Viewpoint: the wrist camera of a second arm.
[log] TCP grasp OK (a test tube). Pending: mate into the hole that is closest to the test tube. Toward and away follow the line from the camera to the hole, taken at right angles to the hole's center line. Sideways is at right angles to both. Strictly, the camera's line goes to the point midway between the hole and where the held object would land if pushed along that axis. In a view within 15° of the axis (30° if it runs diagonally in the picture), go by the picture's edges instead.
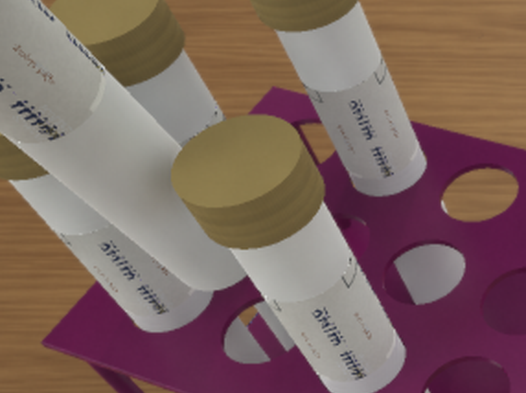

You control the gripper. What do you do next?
Tilt the test tube's back end 8° to the right and 10° further from the camera, pivoting on its leading end. Move the test tube 2.0 mm to the left and 1.7 mm nearer to the camera. Then guide it straight in.
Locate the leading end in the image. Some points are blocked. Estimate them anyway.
(220, 252)
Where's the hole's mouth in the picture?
(263, 328)
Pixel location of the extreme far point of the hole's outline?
(245, 303)
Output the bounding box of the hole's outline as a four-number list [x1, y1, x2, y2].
[220, 294, 306, 363]
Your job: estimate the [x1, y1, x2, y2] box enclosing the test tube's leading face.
[180, 217, 259, 288]
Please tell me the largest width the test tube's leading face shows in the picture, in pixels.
83 px
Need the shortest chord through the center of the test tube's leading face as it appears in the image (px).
65 px
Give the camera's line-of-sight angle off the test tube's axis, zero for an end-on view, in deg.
39°
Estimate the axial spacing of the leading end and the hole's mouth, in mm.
26.9 mm
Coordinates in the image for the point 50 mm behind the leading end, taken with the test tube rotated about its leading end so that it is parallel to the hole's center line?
(103, 90)
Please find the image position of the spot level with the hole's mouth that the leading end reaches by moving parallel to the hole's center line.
(268, 320)
